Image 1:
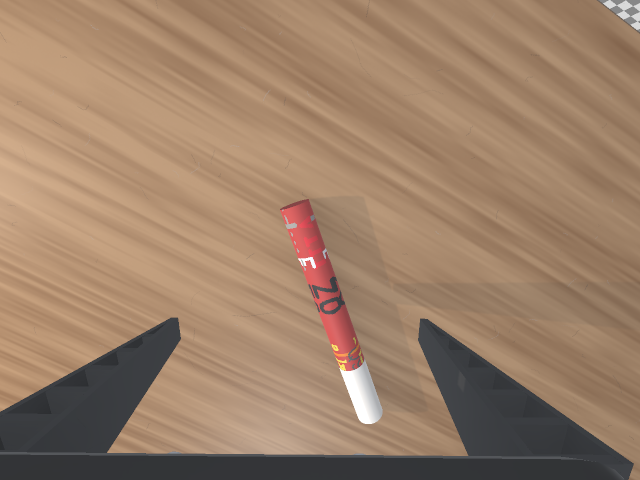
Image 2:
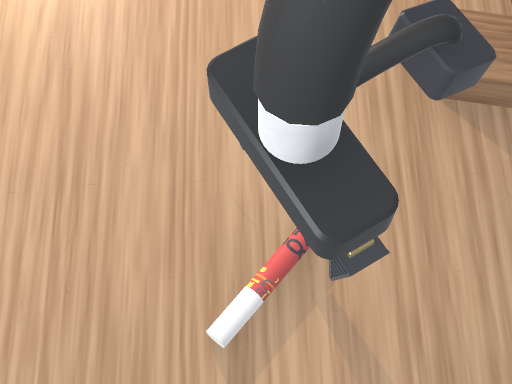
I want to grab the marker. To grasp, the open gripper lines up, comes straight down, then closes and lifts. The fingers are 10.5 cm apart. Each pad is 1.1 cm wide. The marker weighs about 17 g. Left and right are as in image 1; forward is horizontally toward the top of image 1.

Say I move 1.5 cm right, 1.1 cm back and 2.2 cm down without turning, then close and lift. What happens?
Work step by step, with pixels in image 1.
Open fingertips: [229, 324] and [432, 325]
Their height above the table: 2.5 cm
Way in: clear.
Between the pads: nothing. They close 0.9 cm short of it.
Answer: The fingers miss it, and close on air.

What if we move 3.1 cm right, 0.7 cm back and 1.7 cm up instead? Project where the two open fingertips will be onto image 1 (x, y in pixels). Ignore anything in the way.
[240, 368] and [510, 370]

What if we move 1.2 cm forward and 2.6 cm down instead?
[200, 280] and [405, 281]

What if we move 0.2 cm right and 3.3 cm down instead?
[211, 295] and [404, 296]
